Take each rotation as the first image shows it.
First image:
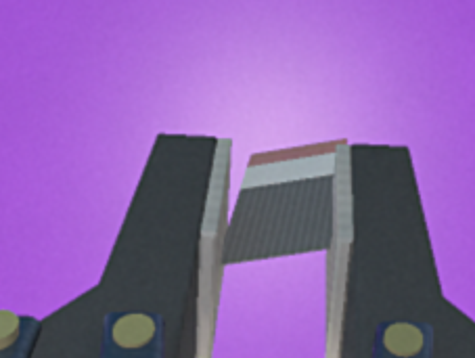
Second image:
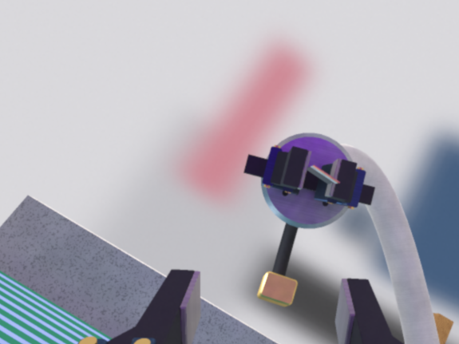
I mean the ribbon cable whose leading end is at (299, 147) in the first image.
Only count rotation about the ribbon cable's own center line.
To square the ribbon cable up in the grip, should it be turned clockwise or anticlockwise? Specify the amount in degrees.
Clockwise, 18°
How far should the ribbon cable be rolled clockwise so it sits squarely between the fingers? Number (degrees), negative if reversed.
+18
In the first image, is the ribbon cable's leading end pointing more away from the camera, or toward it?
Away
